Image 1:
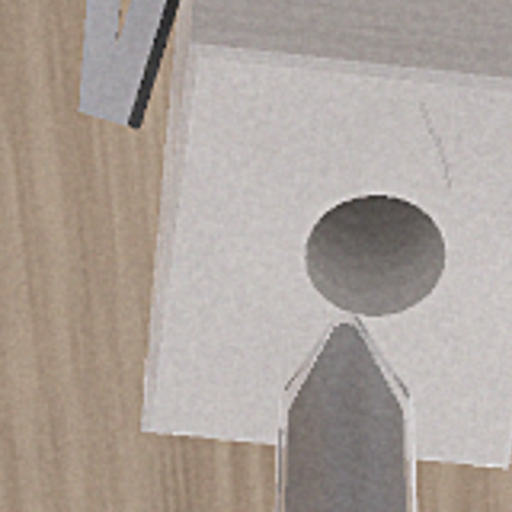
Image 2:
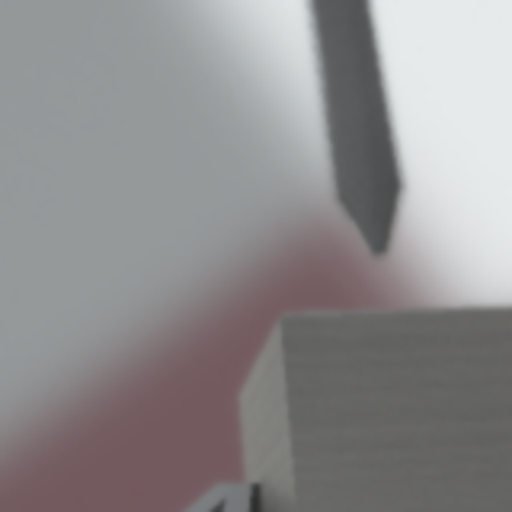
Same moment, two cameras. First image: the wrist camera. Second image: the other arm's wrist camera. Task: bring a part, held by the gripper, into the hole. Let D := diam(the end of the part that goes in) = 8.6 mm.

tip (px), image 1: (345, 325)
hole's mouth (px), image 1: (375, 256)
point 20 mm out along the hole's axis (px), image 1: (384, 433)
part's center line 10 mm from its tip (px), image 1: (345, 437)
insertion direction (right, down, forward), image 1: [-0.02, -0.36, 0.93]
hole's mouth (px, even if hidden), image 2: (366, 347)
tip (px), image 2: (380, 256)
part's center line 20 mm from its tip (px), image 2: (356, 109)
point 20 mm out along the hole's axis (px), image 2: (348, 180)
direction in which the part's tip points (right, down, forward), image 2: [0.11, 0.91, -0.40]
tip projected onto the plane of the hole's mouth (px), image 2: (389, 344)
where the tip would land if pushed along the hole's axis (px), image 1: (343, 239)
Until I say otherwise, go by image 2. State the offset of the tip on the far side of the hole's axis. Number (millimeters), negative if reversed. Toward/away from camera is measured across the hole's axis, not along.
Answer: 0
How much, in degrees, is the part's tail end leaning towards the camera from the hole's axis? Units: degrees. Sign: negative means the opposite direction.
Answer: -8
